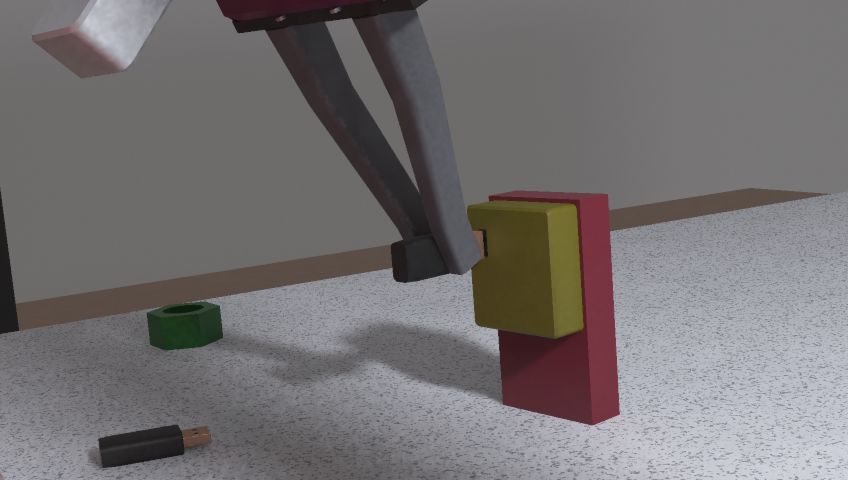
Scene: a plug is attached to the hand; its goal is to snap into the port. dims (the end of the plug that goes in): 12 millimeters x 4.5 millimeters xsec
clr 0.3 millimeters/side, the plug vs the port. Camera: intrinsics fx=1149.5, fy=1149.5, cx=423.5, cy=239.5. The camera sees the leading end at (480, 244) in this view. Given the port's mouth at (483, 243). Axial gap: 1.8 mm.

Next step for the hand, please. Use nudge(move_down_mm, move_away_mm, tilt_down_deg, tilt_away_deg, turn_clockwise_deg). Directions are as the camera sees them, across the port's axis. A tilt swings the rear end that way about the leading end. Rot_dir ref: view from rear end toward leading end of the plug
nudge(-0.2, 0.0, 0, 0, 0)
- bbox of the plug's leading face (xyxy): [475, 230, 484, 258]
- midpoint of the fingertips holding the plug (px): (450, 262)
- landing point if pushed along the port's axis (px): (483, 244)
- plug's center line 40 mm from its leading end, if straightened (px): (410, 260)
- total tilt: 0.0 degrees
